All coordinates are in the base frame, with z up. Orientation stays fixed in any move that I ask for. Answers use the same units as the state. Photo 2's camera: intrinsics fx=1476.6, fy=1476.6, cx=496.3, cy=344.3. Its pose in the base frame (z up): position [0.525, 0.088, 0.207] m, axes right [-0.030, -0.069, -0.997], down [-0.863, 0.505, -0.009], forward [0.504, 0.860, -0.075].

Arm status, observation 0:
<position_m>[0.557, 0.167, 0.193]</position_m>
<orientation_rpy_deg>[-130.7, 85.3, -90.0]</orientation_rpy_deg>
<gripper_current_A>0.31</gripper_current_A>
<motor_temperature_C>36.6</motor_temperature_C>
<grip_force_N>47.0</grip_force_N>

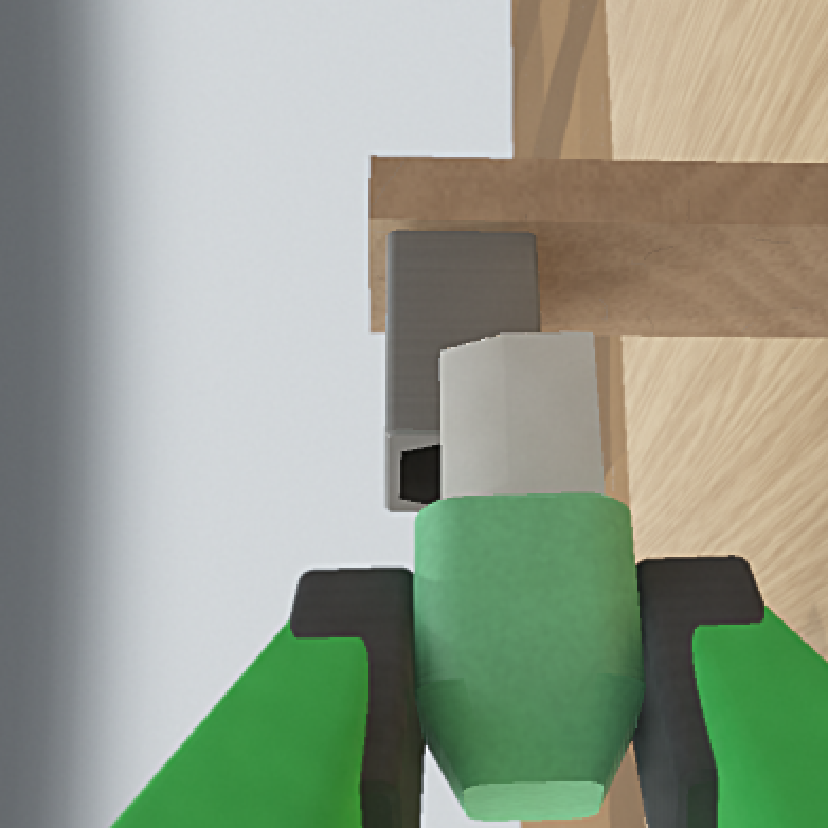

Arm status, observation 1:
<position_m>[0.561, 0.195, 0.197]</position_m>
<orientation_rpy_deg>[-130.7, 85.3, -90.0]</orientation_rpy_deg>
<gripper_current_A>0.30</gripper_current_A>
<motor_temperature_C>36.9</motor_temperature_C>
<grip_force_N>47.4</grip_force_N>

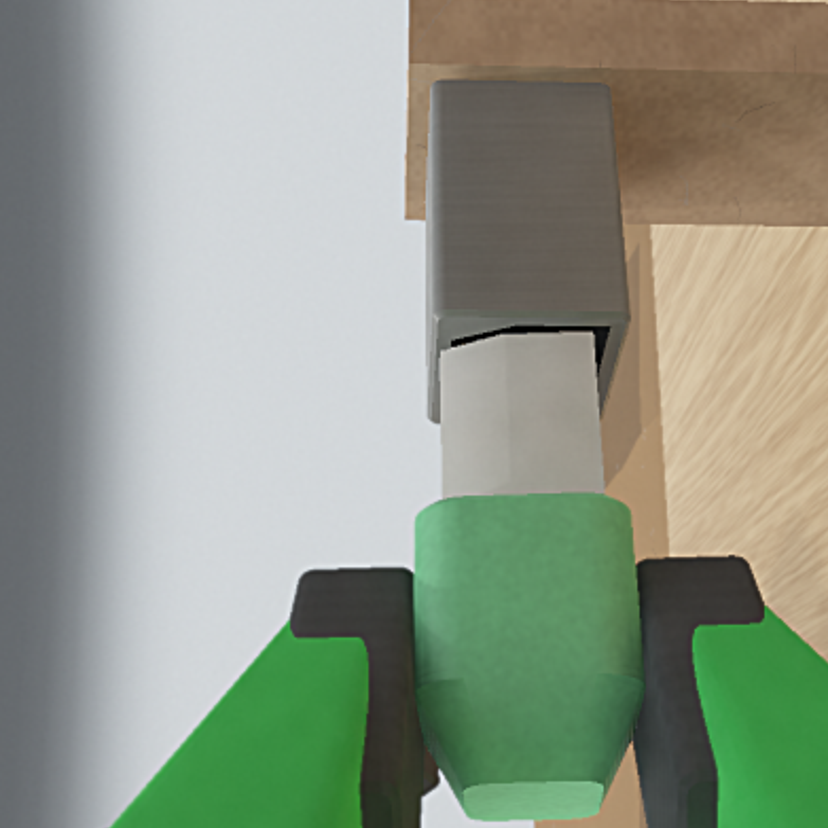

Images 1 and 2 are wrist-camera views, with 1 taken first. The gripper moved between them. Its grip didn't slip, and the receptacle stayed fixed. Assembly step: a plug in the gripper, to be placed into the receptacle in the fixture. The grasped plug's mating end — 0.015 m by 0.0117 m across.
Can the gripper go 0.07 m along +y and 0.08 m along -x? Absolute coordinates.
[0.481, 0.265, 0.197]

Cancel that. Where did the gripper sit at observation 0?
[0.557, 0.167, 0.193]
